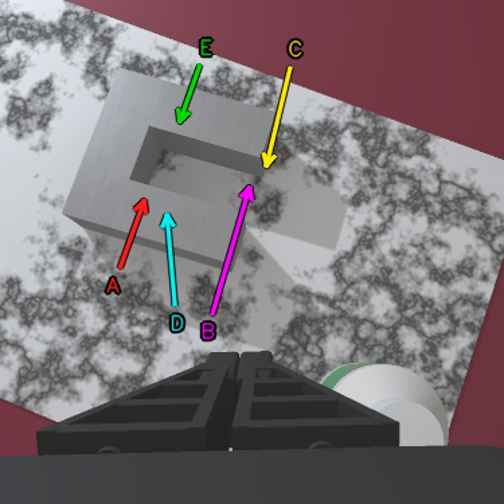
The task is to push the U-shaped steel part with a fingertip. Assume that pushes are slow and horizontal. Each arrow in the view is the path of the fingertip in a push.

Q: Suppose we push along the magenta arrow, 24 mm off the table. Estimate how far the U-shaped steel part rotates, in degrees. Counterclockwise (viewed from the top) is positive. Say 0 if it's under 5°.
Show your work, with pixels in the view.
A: The push goes from [212, 313] to [249, 187].
In the view, it goes mostly up.
The center of mass is at [168, 169]. Projected to the push's height, it's at [166, 165].
The push's line passes right of the center of mass.
Pushing up, right of the center of mass, turns it counterclockwise.
Answer: 34
